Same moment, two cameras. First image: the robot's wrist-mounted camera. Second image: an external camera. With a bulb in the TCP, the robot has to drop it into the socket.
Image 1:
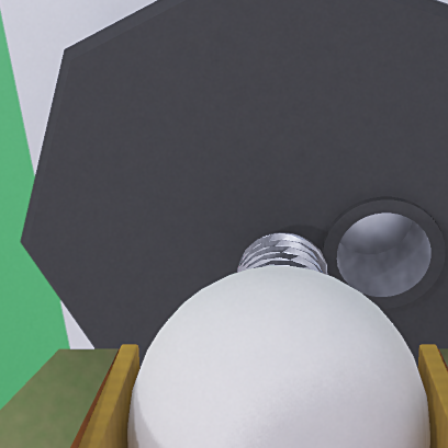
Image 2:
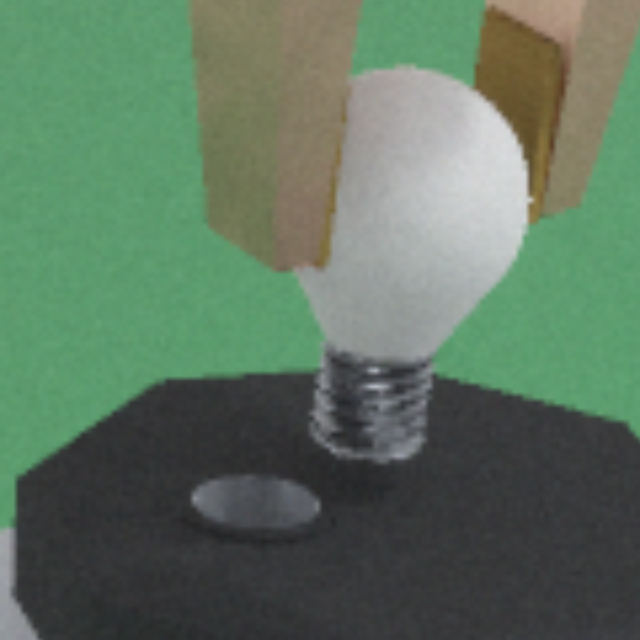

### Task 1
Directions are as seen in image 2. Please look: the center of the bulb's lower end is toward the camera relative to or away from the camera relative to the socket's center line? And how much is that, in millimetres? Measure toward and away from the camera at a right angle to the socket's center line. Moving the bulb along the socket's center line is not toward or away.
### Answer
away, 10 mm
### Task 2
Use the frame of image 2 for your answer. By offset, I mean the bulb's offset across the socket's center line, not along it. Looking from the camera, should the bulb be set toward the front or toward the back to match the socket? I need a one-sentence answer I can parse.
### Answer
It should be set toward the front.
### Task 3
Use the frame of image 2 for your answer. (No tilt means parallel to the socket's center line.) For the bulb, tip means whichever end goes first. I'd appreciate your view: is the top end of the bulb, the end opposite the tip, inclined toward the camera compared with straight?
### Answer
Yes
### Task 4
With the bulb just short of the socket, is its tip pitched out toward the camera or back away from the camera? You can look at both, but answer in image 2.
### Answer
Back away from the camera
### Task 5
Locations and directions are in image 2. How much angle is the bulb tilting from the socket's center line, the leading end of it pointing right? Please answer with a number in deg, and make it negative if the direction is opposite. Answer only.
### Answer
-3
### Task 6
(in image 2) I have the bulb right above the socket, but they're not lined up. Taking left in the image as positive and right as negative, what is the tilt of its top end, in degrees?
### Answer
-3°
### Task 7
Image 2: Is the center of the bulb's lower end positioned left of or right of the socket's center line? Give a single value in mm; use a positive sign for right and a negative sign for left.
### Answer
+13
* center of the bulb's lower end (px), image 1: [282, 272]
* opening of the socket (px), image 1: [383, 255]
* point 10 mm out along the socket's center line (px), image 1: [395, 290]
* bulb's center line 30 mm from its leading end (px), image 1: [279, 405]
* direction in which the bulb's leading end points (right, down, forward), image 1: [0.02, -0.22, 0.97]
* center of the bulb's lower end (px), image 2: [365, 439]
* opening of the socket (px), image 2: [256, 502]
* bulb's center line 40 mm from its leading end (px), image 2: [410, 131]
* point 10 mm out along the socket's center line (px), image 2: [261, 425]
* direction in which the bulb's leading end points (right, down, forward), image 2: [-0.12, 0.84, 0.53]
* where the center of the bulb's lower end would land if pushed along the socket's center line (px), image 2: [363, 474]
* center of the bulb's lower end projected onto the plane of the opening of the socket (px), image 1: [282, 256]
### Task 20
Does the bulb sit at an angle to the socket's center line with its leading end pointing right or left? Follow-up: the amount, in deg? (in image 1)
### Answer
0°
